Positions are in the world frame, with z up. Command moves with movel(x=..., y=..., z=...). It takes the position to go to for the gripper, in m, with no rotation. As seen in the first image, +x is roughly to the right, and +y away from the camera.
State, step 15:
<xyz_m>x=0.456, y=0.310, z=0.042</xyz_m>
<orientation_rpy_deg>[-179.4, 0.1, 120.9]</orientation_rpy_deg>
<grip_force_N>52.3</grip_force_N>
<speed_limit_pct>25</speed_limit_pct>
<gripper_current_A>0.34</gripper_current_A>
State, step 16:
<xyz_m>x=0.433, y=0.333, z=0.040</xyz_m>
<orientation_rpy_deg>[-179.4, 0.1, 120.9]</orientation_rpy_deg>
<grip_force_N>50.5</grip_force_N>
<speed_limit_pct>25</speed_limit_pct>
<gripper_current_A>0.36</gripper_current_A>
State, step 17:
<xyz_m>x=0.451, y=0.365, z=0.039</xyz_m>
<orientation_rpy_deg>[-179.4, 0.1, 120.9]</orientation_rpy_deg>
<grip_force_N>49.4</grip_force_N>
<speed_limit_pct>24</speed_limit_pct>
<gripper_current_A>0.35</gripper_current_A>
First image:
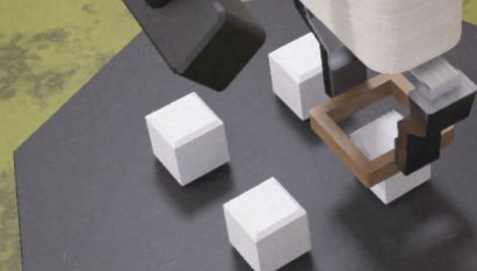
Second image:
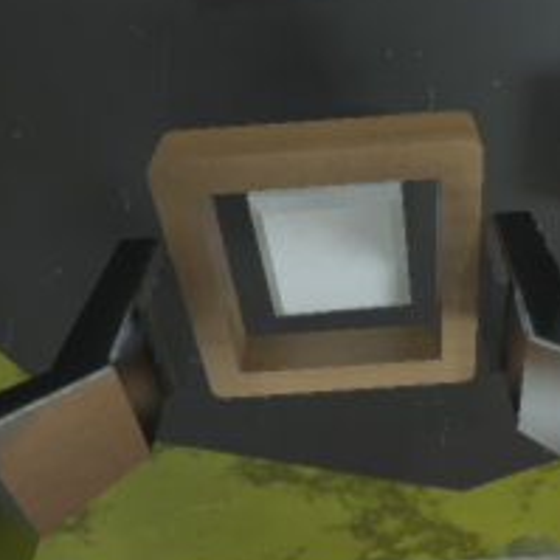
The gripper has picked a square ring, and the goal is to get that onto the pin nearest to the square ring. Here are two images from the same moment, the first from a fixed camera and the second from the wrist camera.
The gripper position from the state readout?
x=0.451, y=0.365, z=0.039
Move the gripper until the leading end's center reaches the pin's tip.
movel(x=0.454, y=0.367, z=0.036)
